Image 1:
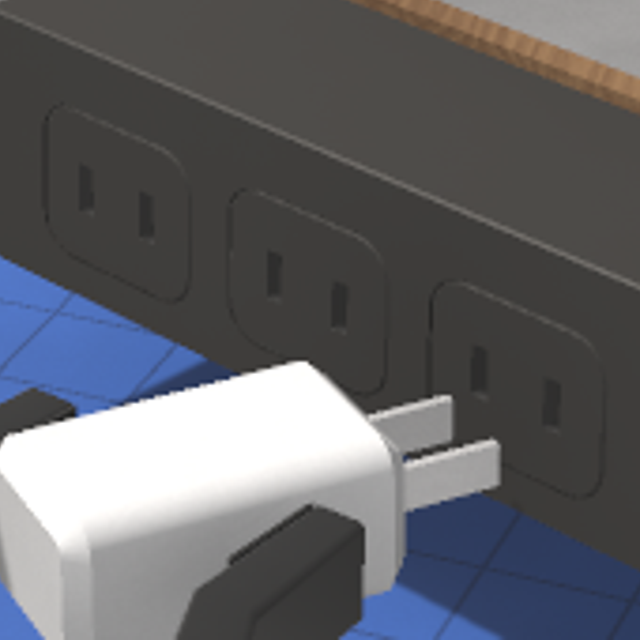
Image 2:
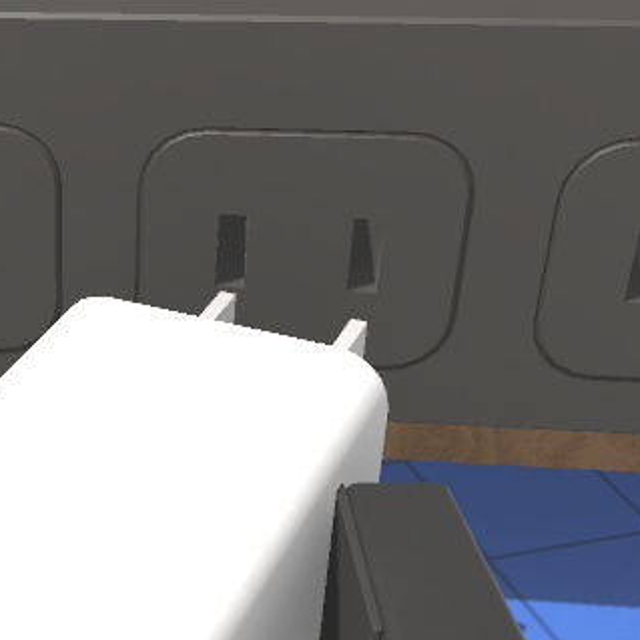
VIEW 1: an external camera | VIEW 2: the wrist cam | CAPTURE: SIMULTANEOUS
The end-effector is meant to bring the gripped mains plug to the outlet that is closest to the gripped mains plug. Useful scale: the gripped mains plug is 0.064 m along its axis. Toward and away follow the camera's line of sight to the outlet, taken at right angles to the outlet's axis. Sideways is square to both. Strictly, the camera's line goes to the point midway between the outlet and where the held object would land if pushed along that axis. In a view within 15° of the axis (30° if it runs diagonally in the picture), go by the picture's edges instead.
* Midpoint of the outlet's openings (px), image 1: [515, 388]
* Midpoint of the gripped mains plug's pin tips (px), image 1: [474, 439]
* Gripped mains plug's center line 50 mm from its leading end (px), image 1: [130, 531]
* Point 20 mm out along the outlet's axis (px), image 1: [414, 443]
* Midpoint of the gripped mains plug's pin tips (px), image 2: [291, 334]
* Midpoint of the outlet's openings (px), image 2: [298, 253]
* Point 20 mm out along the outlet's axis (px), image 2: [301, 355]
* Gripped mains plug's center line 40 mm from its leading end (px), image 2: [112, 572]
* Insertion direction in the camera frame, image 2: [0.16, -0.56, 0.82]
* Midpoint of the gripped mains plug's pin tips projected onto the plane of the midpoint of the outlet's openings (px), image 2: [290, 297]
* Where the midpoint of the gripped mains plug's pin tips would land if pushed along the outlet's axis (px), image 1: [512, 418]
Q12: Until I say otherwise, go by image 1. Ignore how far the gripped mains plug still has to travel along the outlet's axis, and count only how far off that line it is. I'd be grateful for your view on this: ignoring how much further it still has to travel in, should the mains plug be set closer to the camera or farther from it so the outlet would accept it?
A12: closer
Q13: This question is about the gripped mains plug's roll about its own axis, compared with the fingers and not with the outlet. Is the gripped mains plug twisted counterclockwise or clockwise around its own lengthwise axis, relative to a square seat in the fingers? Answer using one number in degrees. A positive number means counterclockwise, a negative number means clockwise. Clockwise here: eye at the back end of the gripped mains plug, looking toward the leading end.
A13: 0
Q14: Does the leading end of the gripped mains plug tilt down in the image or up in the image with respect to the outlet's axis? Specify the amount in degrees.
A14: Down, 12°
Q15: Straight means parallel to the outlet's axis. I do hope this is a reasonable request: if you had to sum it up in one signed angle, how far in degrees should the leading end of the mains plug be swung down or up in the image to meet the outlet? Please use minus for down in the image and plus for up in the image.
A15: +12°
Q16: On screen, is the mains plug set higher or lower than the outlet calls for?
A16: lower
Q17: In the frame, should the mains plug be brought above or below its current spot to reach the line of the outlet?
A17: Above
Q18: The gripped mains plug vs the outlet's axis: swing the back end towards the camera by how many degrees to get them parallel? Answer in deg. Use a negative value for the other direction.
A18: 16
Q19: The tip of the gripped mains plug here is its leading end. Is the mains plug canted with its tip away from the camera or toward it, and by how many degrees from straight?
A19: Tip toward the camera, 16°
